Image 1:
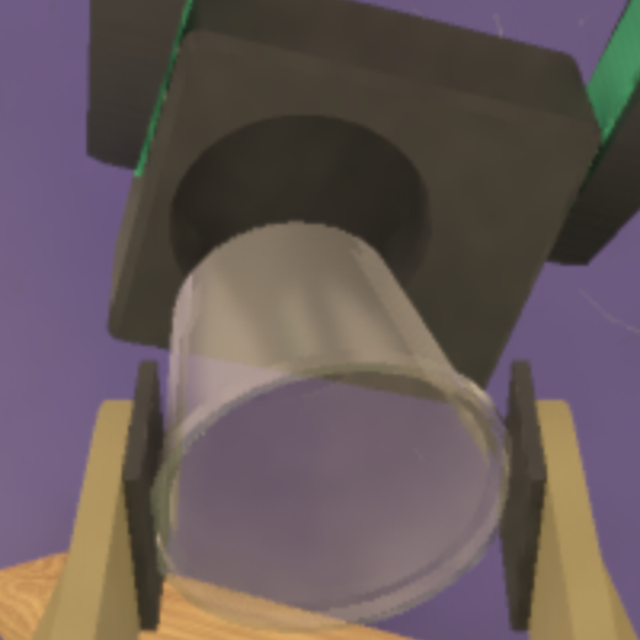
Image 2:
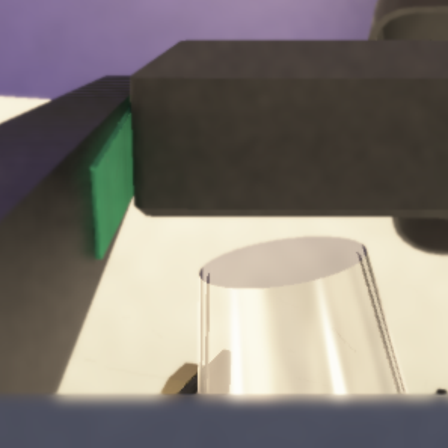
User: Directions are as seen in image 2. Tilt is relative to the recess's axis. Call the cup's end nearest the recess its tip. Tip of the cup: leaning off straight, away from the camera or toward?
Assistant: Away
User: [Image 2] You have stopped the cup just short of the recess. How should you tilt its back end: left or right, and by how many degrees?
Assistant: Left, 7.2°
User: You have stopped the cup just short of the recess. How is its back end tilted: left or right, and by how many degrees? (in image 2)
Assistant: Right, 7.2°
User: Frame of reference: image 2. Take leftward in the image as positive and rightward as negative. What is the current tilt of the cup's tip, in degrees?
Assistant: 7.2°
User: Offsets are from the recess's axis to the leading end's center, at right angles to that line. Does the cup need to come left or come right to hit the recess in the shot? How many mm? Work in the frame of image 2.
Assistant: Right, 1.3 mm
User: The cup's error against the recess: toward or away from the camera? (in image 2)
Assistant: Away
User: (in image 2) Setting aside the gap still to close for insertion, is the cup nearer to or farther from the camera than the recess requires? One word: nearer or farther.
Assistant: farther
